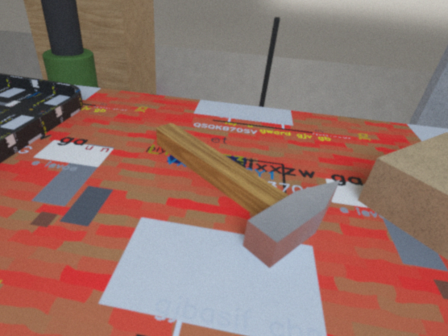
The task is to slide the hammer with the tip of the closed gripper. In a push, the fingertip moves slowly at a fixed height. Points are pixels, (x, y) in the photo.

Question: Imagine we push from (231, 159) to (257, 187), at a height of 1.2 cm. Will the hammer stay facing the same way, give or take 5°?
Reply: No
